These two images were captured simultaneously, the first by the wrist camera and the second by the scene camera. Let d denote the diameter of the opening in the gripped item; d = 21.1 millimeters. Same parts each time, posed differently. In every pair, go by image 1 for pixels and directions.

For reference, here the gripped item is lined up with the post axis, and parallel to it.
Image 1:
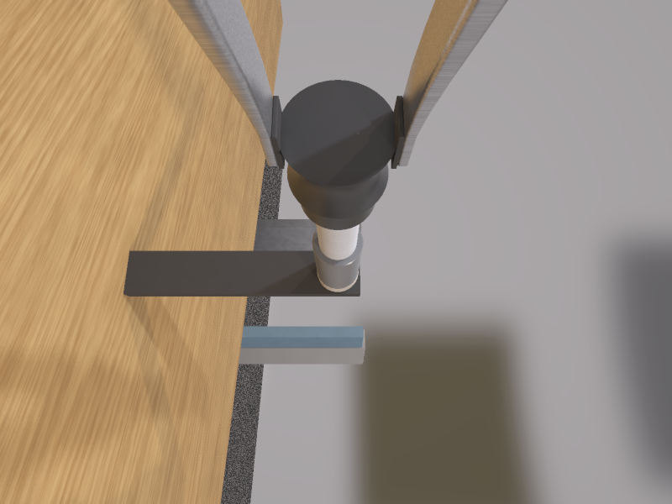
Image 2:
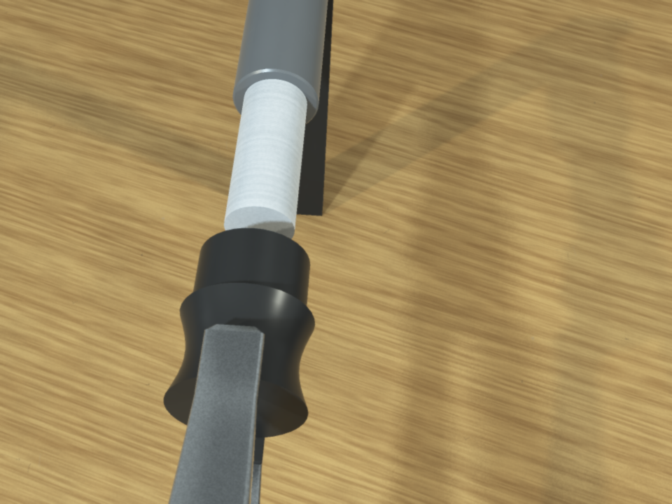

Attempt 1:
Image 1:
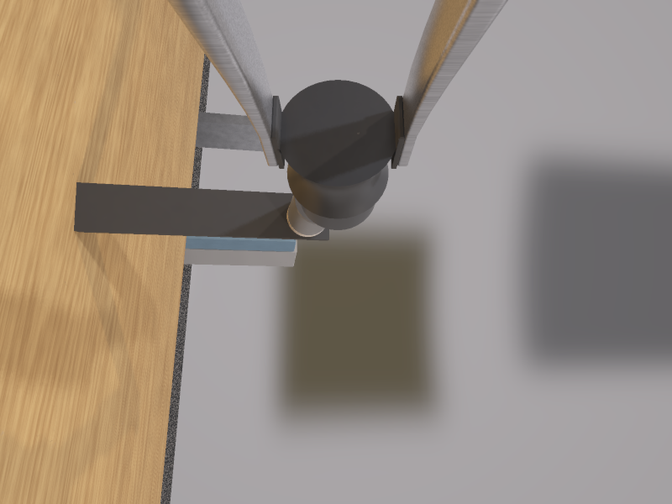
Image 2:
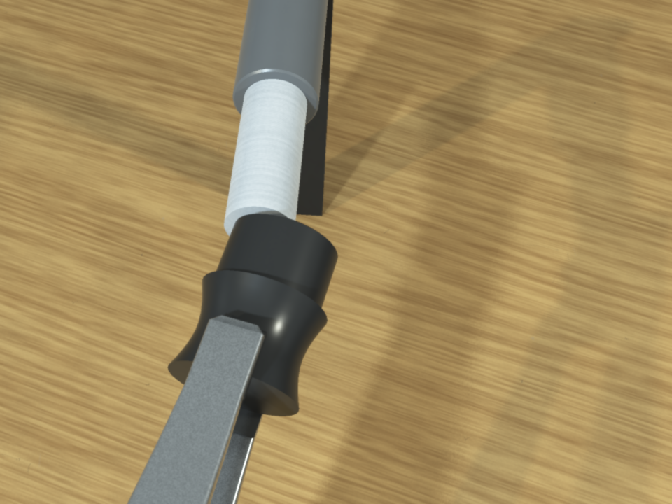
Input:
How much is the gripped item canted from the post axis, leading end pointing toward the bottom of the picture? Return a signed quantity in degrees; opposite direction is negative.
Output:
+13
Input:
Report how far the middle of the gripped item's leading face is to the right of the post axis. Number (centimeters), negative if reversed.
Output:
+0.02
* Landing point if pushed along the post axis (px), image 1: (336, 196)

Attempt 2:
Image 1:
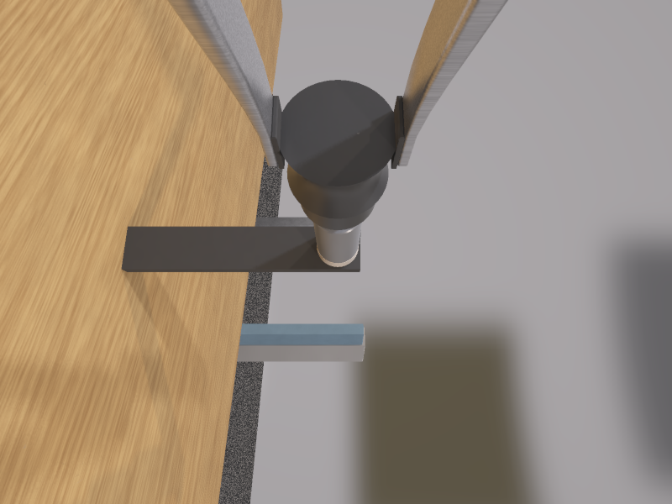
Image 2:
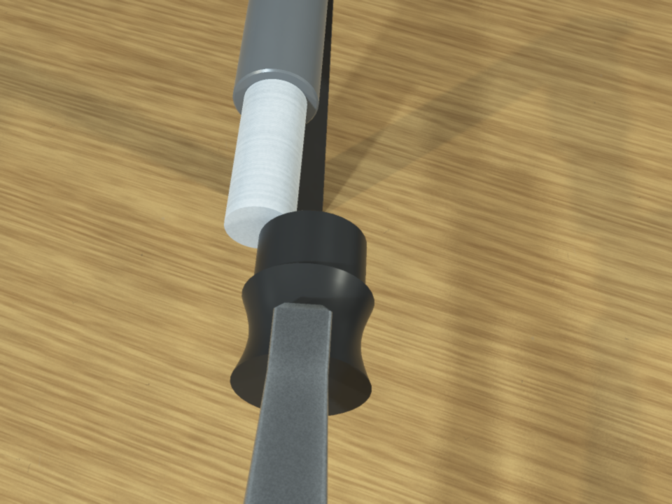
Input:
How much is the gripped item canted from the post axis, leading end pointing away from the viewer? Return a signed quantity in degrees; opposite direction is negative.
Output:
0
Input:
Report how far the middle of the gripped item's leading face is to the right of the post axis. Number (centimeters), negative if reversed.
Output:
0.00
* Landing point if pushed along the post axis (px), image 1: (337, 198)

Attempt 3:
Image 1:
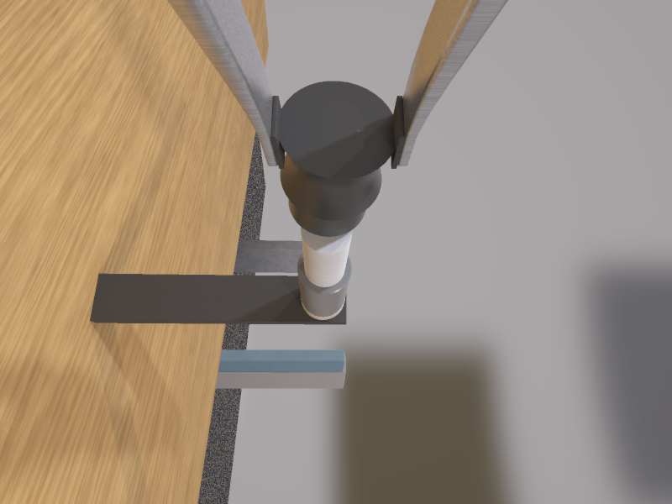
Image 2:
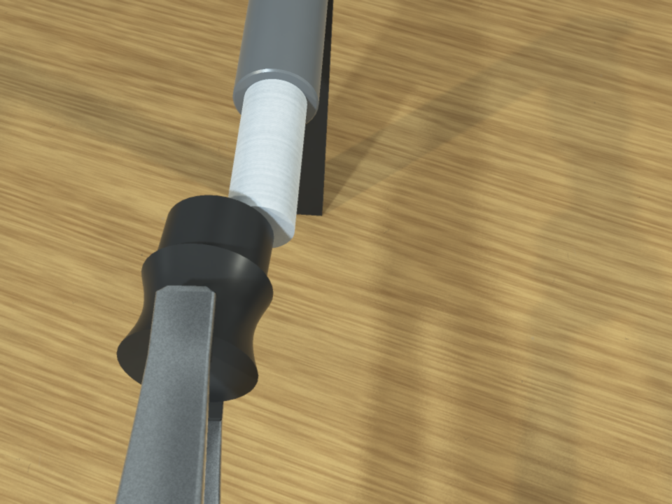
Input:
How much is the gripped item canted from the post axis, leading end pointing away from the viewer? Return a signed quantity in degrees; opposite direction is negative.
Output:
-3
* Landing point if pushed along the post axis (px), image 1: (327, 203)

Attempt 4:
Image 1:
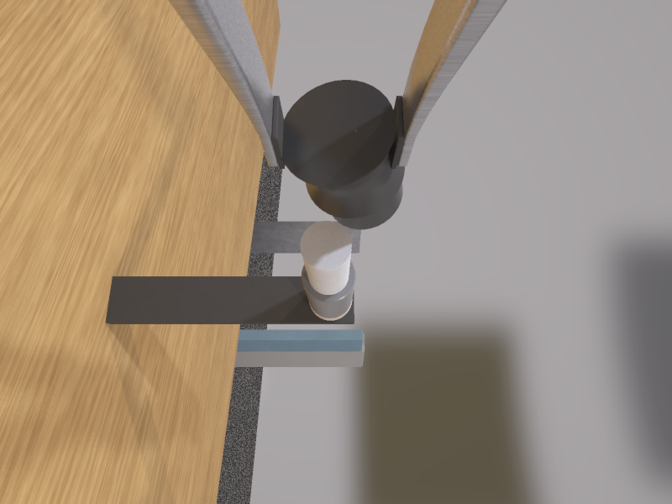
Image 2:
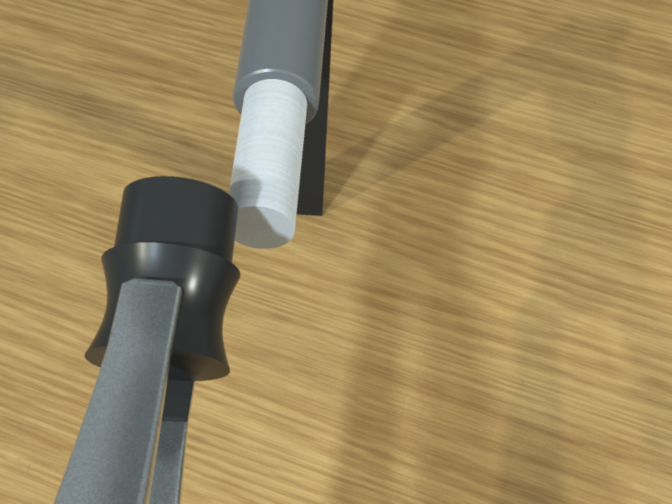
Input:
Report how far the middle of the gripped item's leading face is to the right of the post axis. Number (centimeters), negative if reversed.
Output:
+1.35
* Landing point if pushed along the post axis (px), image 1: (363, 197)

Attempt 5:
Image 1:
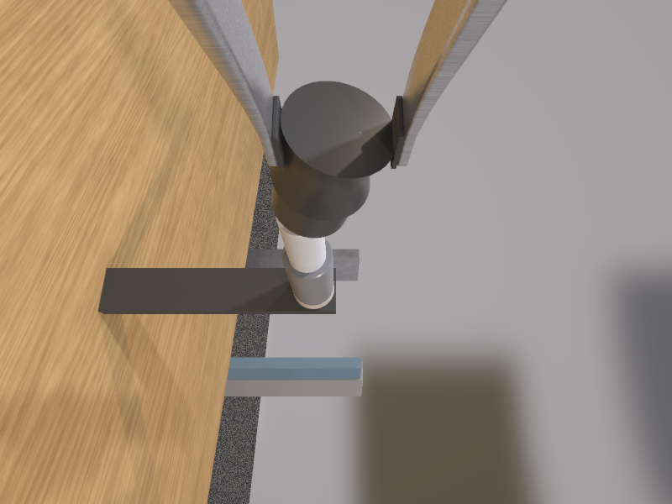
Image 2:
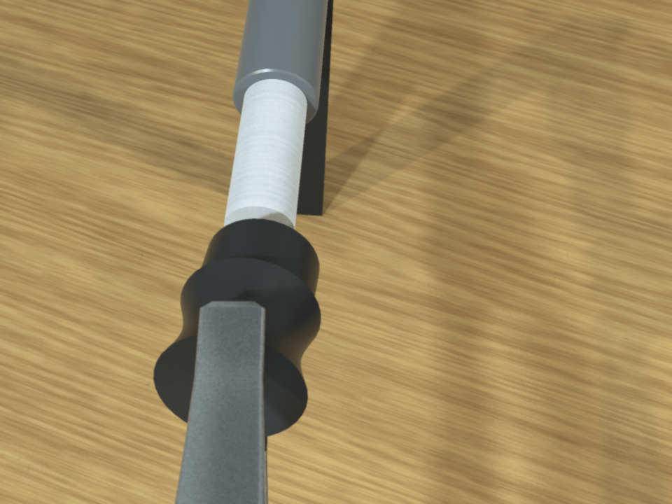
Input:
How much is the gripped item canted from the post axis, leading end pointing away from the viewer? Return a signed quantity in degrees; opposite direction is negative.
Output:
-1
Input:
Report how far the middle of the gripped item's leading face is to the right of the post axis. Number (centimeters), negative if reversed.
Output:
+0.50
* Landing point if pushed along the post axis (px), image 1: (312, 220)
